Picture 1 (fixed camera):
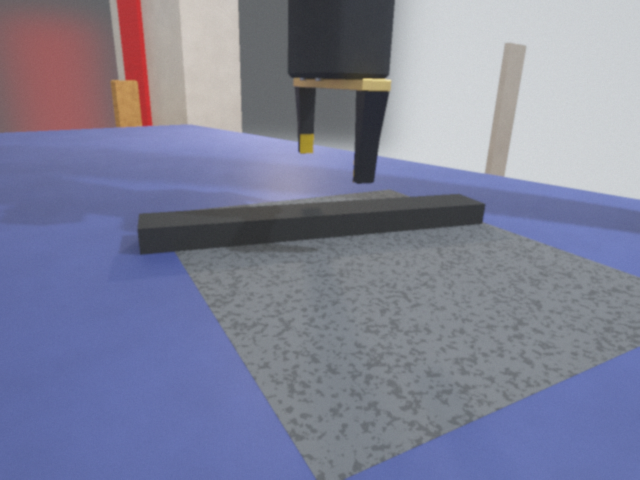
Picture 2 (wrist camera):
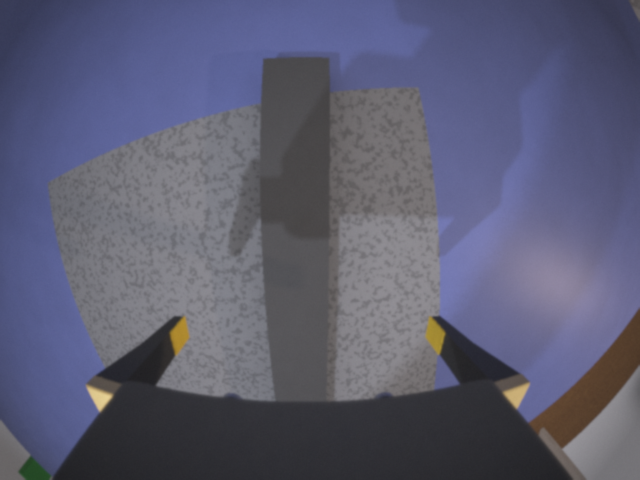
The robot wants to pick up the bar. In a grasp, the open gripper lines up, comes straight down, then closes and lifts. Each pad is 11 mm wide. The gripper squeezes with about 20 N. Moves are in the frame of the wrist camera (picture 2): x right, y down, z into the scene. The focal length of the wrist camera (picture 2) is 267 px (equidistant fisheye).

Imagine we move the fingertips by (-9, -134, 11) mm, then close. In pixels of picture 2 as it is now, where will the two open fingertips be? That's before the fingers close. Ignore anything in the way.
(196, 71) and (392, 69)

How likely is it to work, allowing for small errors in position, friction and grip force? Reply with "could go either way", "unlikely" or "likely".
likely

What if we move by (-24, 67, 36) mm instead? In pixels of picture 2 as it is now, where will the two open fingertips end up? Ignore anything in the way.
(193, 399) and (359, 405)

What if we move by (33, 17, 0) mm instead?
(259, 367) and (480, 350)

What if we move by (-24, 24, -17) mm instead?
(135, 379) and (382, 395)

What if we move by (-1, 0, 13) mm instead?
(197, 318) and (415, 319)
